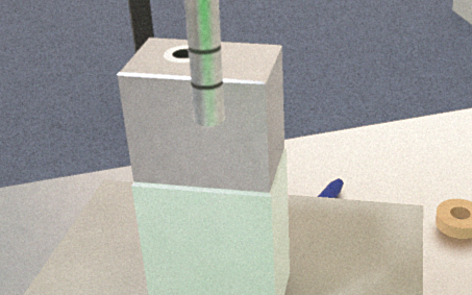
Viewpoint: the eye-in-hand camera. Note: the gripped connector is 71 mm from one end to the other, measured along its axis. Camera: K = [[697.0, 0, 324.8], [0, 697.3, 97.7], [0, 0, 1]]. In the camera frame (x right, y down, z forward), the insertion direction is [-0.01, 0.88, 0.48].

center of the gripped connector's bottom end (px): (209, 123)
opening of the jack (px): (184, 53)
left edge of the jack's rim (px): (171, 54)
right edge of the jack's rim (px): (197, 52)
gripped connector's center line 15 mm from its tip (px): (205, 55)
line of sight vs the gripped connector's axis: 62.5°
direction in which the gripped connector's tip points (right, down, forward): [-0.01, 0.90, 0.43]
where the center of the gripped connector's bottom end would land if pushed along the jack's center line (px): (210, 134)
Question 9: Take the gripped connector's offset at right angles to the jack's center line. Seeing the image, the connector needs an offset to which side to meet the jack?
The left
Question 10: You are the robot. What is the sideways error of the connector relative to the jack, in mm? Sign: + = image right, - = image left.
+4.1 mm
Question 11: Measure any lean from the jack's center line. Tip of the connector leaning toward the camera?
Yes
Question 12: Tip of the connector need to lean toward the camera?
No
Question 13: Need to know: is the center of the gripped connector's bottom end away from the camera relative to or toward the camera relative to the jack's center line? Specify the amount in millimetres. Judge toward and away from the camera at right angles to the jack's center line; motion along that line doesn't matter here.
41.1 mm toward
